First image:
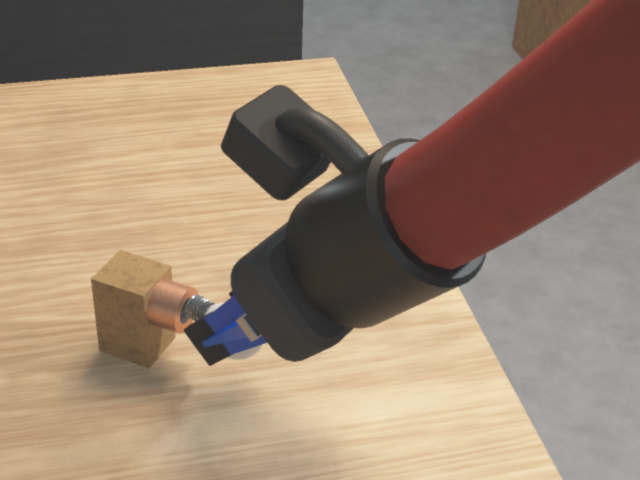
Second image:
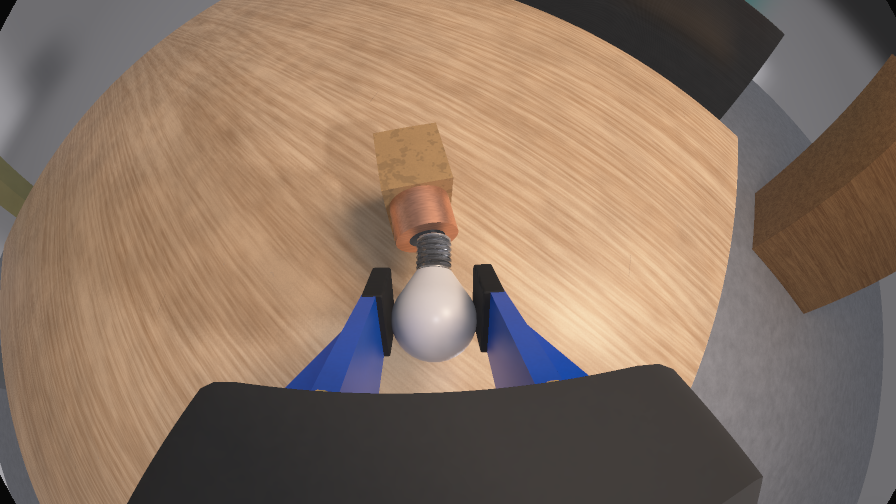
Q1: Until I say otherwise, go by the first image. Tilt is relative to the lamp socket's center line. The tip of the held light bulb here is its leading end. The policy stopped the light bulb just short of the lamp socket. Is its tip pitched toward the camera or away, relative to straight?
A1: Its tip is pitched away from the camera.
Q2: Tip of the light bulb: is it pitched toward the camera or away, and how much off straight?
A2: Away, 9.1°
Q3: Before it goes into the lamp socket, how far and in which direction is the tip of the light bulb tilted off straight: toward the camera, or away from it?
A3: 9.1° away from the camera
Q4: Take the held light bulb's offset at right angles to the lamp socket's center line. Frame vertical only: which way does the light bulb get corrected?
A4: Toward the bottom
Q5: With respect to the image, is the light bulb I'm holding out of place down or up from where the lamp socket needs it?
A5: up
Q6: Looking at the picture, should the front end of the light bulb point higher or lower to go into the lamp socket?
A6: lower
